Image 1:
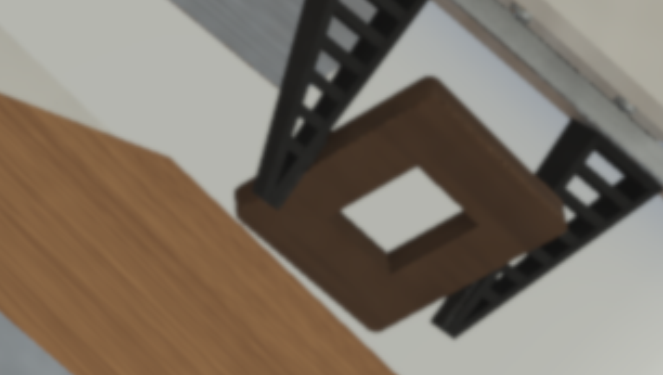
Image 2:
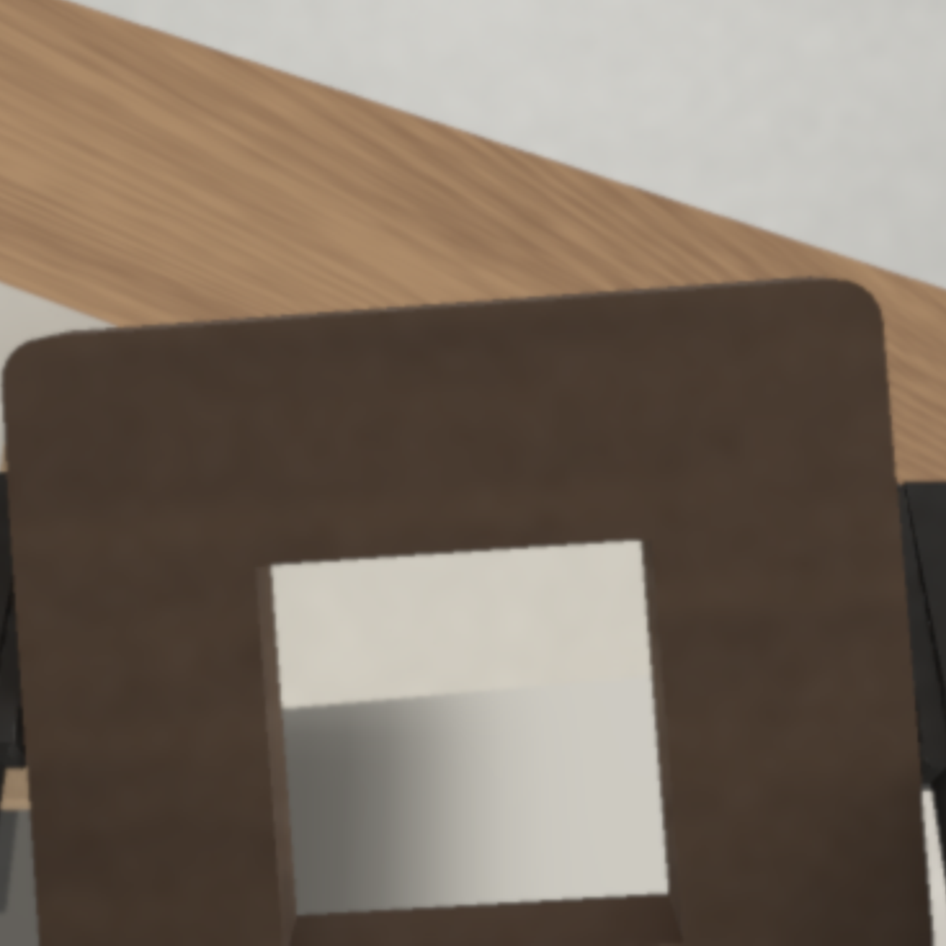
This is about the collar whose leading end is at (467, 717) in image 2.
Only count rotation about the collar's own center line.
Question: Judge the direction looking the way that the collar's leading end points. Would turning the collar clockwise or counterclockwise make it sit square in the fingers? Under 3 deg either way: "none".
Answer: Clockwise

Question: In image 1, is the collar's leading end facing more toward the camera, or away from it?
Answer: Toward

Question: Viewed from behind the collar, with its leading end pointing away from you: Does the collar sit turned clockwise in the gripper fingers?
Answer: No
